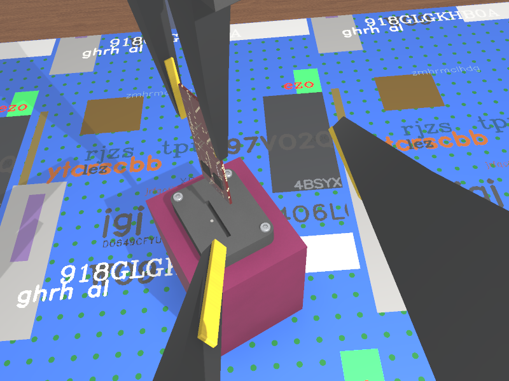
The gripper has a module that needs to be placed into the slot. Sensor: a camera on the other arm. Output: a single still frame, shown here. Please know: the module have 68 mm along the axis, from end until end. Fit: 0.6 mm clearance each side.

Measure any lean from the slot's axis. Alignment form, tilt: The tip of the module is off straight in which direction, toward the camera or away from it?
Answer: The tip is off straight by 8° toward the camera.

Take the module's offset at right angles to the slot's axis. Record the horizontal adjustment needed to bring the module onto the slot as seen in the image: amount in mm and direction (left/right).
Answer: 3.4 mm left

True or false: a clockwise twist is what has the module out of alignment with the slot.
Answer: False

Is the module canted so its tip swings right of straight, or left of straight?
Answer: Right
